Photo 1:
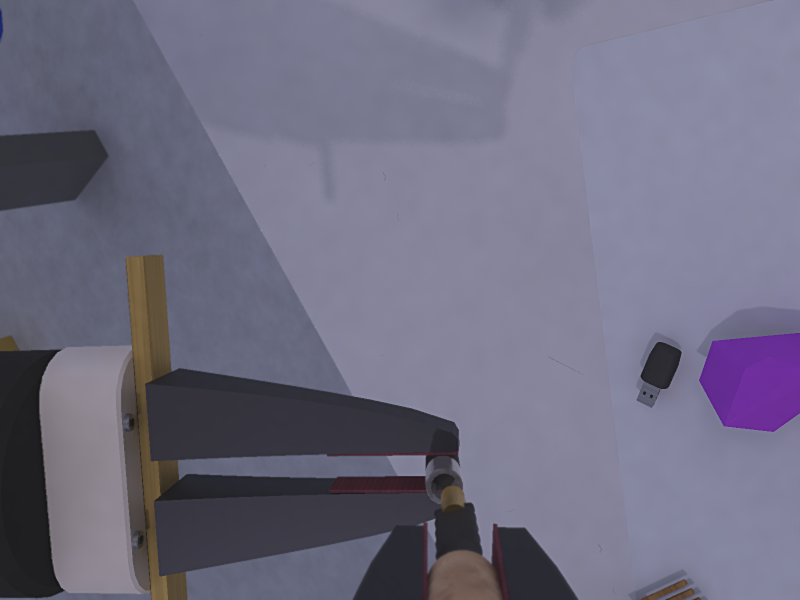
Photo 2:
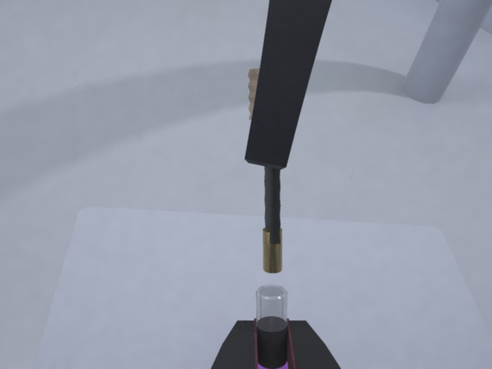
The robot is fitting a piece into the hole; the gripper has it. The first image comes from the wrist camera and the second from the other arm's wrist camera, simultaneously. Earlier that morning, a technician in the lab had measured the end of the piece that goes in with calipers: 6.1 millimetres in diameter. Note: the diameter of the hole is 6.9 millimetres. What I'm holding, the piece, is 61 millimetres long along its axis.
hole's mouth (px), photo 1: (444, 486)
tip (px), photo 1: (452, 497)
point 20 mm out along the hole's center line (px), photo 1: (446, 515)
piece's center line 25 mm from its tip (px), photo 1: (457, 537)
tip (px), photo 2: (272, 269)
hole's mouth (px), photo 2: (271, 290)
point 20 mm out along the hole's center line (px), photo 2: (271, 229)
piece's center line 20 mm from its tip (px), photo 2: (272, 208)
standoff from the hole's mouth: 0.006 m
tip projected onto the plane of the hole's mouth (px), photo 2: (272, 288)
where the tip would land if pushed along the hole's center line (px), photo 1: (451, 488)
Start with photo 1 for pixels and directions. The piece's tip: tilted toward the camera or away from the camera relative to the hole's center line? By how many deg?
0 degrees
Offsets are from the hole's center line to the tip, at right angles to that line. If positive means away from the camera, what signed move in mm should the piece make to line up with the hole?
-1 mm
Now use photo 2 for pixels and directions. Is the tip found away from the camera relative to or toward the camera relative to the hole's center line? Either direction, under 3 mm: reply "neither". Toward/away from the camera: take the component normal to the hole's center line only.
neither
